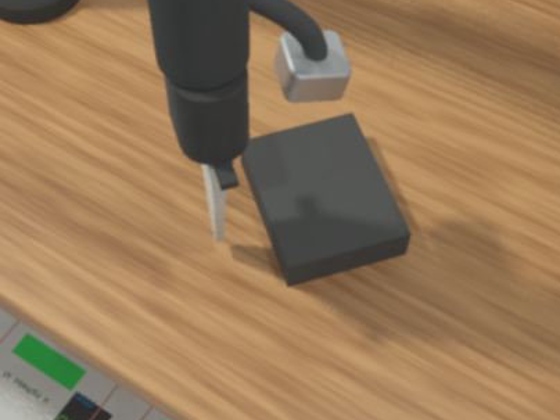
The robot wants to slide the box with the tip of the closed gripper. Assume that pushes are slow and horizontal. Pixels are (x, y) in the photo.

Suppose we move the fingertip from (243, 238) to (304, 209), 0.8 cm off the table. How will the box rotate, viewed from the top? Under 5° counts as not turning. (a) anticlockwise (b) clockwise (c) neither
c
